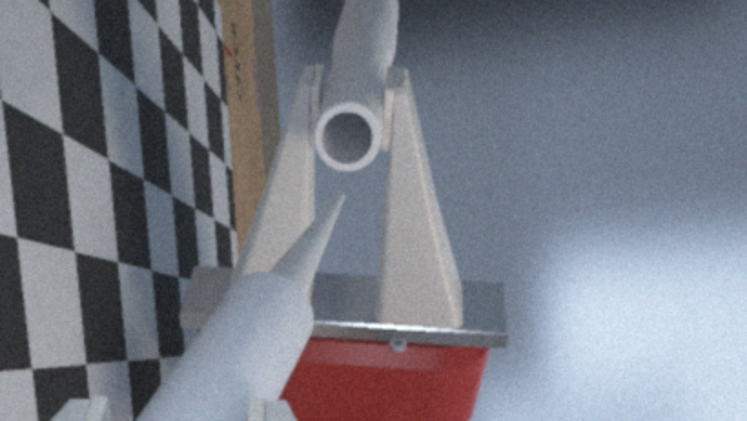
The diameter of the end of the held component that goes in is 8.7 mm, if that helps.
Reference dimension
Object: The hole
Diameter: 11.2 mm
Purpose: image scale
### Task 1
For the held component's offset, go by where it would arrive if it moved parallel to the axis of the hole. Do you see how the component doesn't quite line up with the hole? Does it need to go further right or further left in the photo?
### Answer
It needs to go further left.

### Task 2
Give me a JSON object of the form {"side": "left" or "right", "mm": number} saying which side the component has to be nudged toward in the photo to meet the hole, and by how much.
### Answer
{"side": "left", "mm": 1}

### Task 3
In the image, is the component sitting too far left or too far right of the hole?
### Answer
Right

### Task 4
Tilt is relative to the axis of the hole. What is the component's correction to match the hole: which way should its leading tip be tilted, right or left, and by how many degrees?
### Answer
Left, 10 degrees

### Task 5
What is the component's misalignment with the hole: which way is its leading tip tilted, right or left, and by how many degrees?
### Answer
Right, 10 degrees

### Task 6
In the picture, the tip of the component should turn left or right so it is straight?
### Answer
left

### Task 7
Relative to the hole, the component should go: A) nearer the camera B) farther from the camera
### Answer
A

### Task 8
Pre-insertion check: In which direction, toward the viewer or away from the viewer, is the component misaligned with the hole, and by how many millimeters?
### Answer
Away from the viewer, 5 mm

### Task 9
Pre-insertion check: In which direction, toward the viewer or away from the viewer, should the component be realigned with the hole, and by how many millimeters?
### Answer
Toward the viewer, 5 mm
